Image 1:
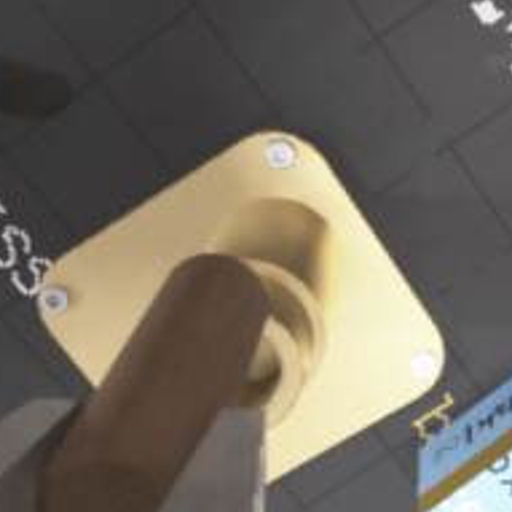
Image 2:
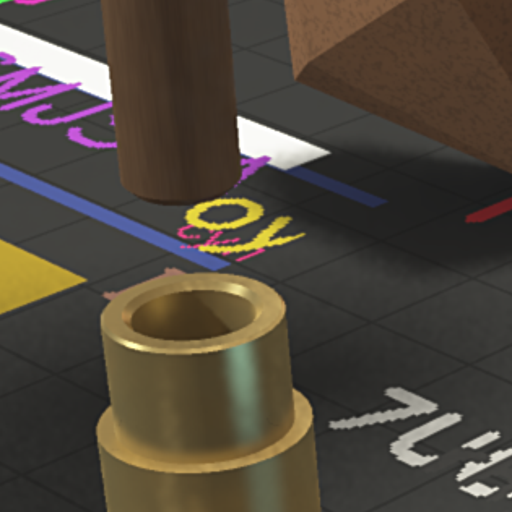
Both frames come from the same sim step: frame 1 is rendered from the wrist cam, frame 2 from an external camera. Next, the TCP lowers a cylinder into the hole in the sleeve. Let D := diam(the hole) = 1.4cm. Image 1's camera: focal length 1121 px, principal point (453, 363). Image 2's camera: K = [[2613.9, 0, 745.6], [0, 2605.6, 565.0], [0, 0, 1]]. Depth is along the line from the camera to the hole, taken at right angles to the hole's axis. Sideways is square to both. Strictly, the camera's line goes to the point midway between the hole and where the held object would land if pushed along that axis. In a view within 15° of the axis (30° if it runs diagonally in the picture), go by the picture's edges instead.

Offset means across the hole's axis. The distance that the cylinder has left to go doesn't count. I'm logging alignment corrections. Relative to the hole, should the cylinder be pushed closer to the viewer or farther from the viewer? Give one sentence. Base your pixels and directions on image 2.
It should be pushed closer to the viewer.
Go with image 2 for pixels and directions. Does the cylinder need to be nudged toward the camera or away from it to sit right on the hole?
Toward it
